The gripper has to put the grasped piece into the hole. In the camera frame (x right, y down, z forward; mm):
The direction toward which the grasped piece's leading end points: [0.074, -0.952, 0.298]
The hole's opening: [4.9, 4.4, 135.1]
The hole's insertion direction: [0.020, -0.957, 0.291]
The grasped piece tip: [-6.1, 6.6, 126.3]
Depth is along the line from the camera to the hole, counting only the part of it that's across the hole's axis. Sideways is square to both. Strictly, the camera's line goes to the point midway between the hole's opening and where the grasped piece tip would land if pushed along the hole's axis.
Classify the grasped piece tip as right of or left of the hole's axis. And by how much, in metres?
0.0109 m left
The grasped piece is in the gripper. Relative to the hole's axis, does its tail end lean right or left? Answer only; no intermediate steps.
left
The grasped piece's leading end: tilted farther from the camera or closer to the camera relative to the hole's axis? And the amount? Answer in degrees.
0°
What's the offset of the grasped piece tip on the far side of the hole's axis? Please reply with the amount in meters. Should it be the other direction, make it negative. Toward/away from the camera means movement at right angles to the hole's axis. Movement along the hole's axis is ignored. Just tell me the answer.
-0.0077
